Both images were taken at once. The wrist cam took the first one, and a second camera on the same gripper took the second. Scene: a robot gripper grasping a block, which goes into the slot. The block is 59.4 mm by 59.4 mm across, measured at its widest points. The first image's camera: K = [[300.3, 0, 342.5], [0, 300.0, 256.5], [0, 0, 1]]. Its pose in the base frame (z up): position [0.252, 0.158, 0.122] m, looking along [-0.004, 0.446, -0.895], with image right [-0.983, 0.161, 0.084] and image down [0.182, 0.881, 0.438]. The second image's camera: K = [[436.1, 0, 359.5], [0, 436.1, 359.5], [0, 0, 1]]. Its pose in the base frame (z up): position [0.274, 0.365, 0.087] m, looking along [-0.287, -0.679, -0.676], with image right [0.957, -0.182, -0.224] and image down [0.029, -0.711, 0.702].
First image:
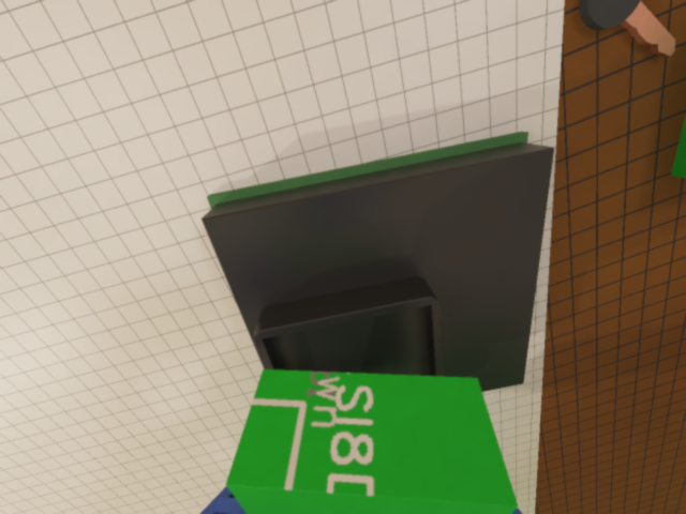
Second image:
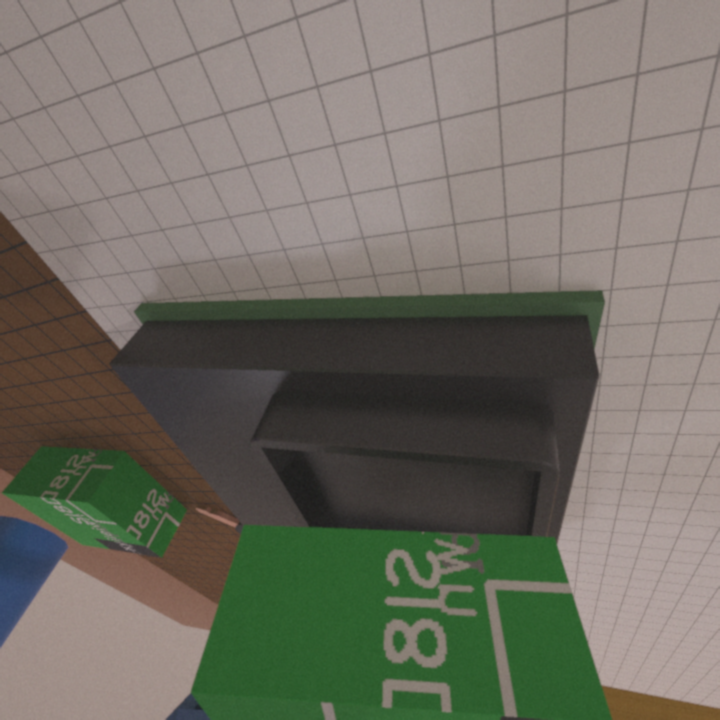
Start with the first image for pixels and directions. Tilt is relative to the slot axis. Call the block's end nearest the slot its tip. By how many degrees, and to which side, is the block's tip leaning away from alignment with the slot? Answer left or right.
10 degrees, right
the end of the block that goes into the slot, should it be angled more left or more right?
left
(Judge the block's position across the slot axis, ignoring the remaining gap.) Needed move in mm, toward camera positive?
-1.4 mm
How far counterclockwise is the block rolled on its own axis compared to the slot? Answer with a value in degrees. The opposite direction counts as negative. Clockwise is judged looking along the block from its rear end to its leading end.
-8
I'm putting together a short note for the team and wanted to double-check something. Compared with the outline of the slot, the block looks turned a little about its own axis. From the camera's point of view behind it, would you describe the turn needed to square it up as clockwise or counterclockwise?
Counterclockwise
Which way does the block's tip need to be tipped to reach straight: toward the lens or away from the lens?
Away from the lens, by 9°.
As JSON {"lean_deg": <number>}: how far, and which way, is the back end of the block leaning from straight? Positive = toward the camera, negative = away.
{"lean_deg": -9}
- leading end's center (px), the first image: [366, 424]
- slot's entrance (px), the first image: [359, 381]
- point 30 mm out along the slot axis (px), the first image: [373, 461]
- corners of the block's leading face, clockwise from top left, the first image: [262, 369], [477, 377], [443, 466], [292, 456]
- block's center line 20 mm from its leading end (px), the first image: [366, 498]
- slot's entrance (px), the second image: [405, 523]
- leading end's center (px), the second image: [394, 604]
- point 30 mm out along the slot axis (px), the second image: [383, 658]
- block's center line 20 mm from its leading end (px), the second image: [393, 711]
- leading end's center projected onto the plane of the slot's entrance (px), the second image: [406, 526]
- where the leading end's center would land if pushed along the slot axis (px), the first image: [359, 379]
